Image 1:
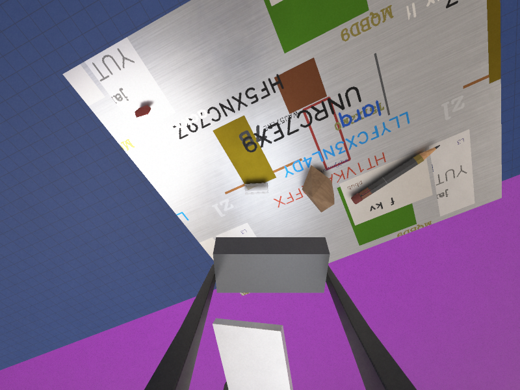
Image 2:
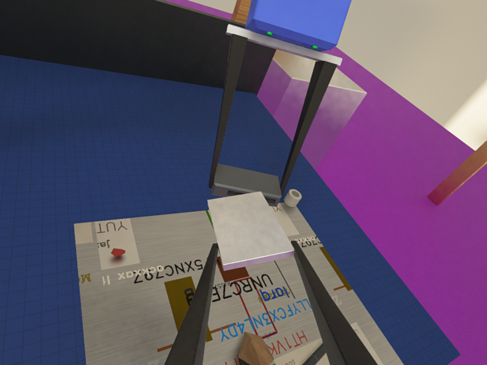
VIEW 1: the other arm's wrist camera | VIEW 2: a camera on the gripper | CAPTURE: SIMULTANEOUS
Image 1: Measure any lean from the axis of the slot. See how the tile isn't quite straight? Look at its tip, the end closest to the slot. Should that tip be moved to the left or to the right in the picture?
Right
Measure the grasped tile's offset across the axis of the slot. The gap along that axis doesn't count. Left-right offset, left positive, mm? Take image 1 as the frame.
17.9 mm
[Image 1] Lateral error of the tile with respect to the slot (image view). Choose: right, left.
Left
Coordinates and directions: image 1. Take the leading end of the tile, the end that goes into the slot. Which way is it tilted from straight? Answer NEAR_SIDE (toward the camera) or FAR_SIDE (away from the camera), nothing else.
FAR_SIDE
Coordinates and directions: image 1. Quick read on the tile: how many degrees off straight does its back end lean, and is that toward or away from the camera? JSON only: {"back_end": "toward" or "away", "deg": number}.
{"back_end": "toward", "deg": 13.0}
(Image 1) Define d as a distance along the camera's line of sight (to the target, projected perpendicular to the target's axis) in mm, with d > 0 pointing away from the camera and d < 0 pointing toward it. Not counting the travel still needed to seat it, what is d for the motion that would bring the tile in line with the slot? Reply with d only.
11.8
